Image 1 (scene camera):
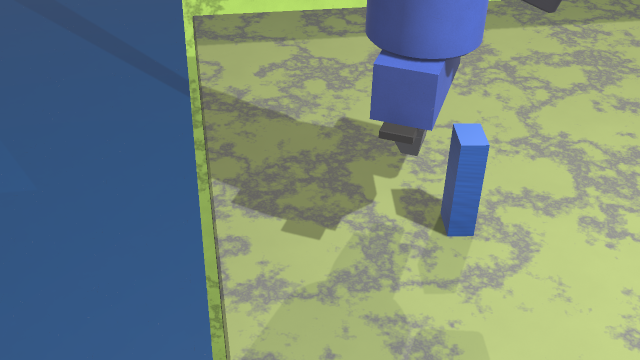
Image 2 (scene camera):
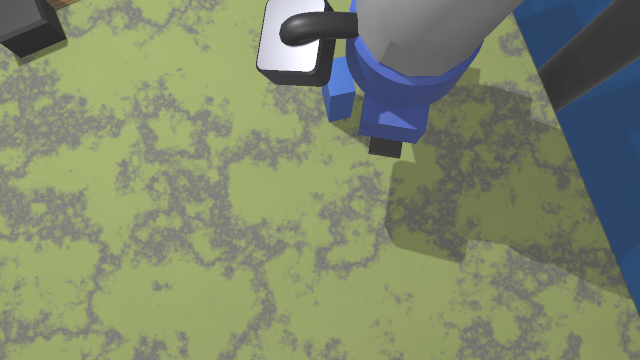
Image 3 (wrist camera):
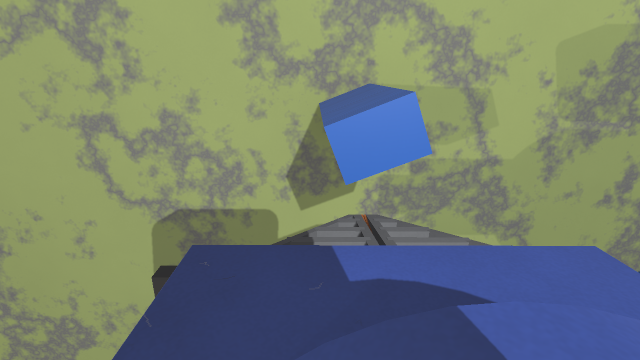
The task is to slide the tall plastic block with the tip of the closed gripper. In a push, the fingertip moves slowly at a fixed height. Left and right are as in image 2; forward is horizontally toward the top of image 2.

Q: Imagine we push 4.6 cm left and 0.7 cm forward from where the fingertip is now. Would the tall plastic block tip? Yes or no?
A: Yes
